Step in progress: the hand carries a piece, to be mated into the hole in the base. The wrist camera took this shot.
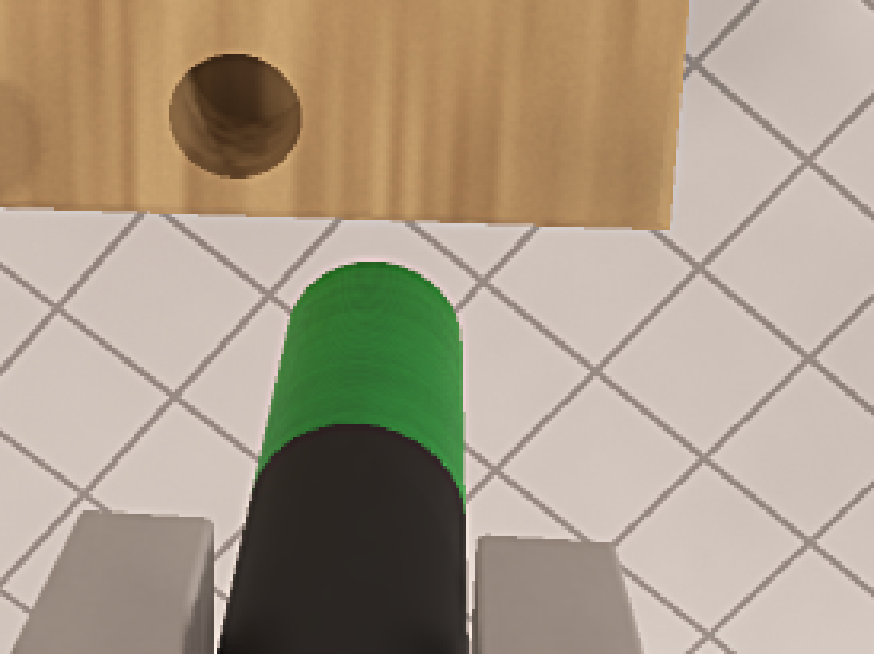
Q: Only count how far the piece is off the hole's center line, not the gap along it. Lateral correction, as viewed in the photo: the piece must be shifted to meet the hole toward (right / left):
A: Left

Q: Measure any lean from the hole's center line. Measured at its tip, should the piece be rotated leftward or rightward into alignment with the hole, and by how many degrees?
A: Leftward, 2°

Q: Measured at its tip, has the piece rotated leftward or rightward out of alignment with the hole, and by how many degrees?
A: Rightward, 2°

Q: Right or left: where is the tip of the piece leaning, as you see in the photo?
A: right
